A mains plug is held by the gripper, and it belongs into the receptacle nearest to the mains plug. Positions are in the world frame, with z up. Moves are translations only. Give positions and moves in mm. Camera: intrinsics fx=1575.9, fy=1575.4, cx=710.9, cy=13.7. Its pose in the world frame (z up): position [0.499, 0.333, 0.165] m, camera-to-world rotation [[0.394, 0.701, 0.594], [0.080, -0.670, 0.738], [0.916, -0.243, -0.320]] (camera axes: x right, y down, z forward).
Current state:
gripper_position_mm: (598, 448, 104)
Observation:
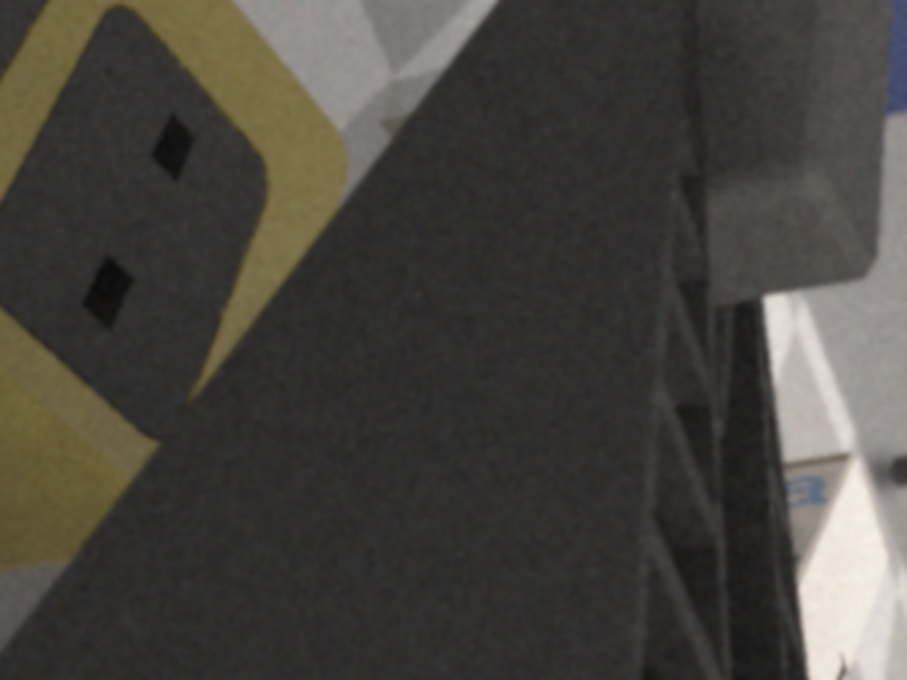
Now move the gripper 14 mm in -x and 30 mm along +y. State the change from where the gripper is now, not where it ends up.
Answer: (-14, 30, 0)
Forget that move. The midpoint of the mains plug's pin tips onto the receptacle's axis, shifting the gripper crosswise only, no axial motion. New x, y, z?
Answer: (598, 452, 104)
